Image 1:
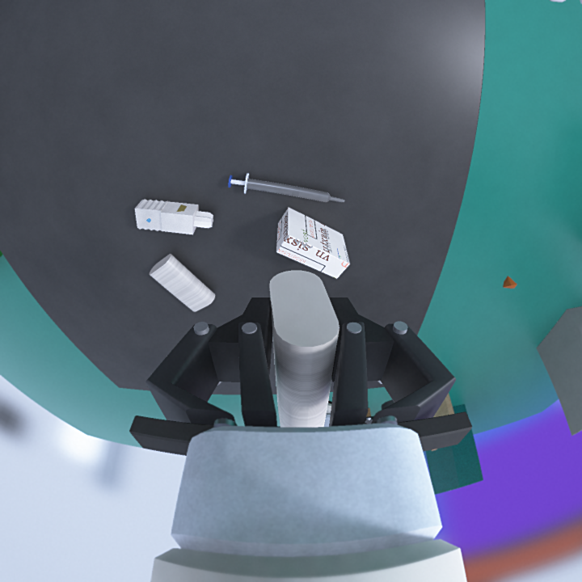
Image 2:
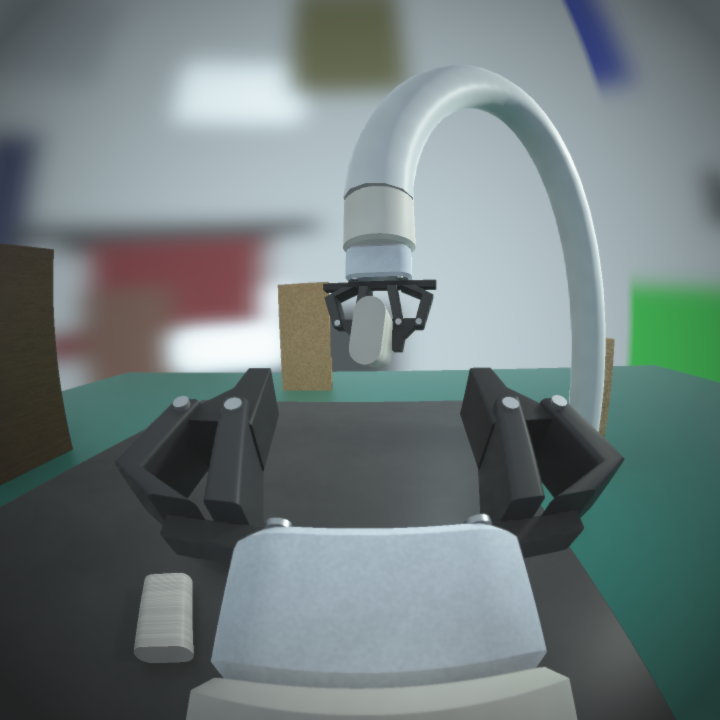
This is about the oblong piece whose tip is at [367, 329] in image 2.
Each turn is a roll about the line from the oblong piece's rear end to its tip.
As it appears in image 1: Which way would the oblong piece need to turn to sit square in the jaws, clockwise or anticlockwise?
clockwise

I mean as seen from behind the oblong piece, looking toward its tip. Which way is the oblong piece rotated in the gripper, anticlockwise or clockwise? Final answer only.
anticlockwise
